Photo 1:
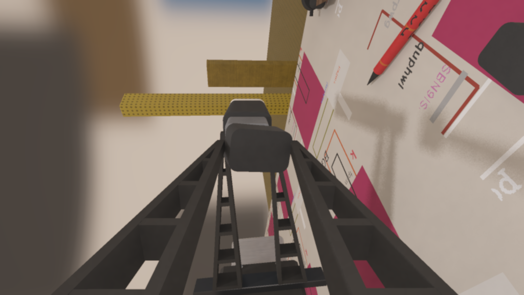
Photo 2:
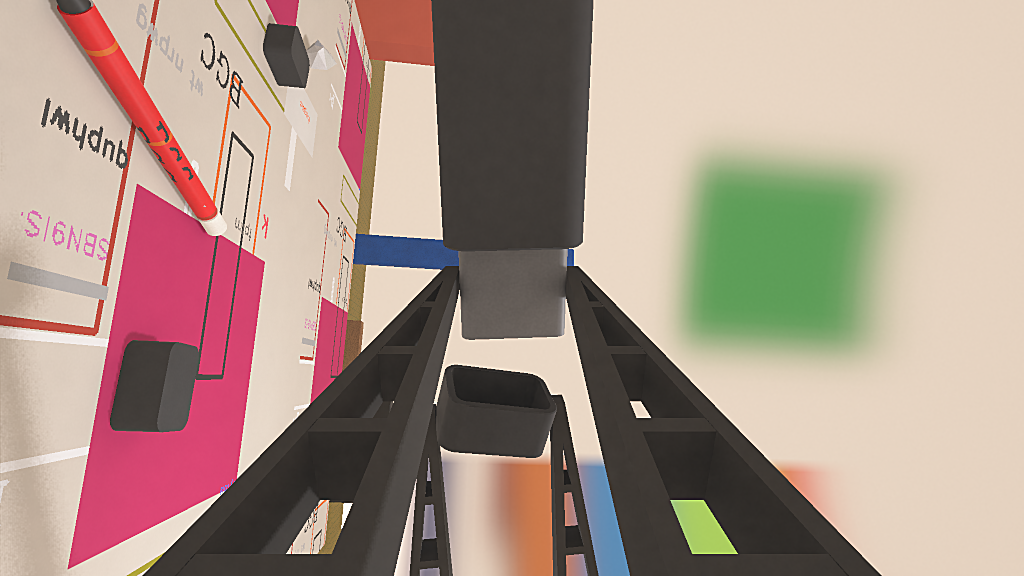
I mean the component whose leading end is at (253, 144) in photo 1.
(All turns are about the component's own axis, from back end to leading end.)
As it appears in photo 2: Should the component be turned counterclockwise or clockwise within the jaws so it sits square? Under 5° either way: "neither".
clockwise
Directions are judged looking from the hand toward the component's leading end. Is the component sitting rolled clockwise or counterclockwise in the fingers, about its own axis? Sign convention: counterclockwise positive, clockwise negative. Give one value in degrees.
-7
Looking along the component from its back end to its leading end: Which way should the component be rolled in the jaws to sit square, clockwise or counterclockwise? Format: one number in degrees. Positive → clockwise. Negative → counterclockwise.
-7
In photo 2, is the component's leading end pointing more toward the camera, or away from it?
toward
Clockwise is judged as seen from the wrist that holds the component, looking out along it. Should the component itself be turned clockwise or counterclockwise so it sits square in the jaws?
counterclockwise
